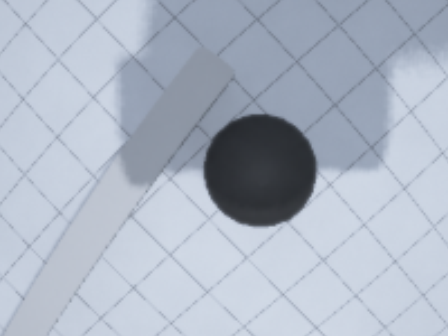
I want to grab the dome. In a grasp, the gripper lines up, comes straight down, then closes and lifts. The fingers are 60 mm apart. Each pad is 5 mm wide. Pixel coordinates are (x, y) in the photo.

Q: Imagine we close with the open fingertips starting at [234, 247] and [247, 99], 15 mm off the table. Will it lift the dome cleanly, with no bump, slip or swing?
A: No.
